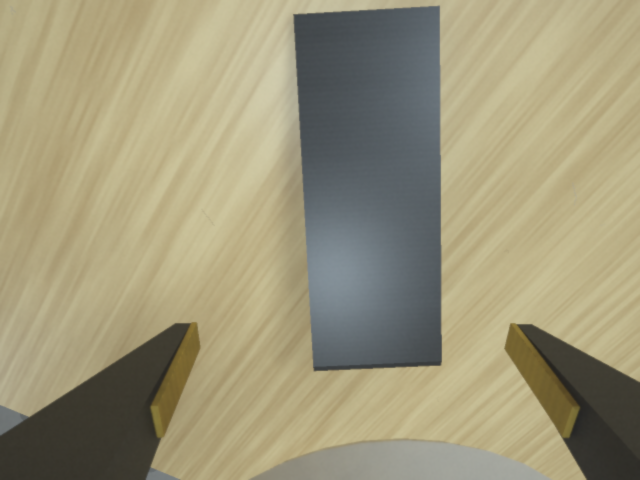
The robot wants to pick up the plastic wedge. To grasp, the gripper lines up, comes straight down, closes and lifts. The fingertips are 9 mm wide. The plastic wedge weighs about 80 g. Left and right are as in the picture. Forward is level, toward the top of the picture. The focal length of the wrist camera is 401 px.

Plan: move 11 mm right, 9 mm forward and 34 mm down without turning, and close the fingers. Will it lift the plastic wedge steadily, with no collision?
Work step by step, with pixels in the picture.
Open fingertips: (256, 249) and (499, 250)
Their height above the table: 19 mm
Way in: clear.
The fingers overlap it by 5 mm from their tips.
Width at the pads: 44 mm
Once gripped, the pads press on it head-on.
Weight: about 80 g
Center of mass: (369, 237), 1 mm horizontally from the middle of where it's gripped
The pads can hold that.
Answer: Yes.
